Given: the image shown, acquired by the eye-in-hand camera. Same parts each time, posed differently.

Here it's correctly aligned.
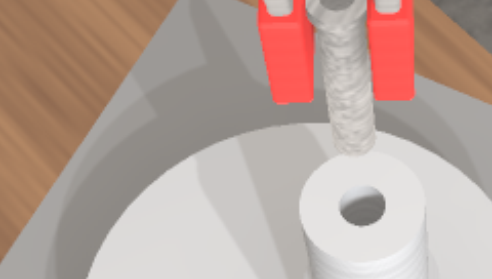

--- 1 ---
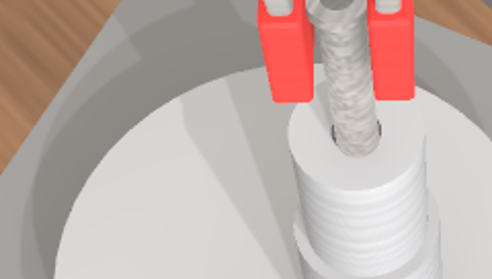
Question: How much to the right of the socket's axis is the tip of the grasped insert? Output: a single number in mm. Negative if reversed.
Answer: 0
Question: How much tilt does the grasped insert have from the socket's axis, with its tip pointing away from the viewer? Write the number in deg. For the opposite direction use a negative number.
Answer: -1
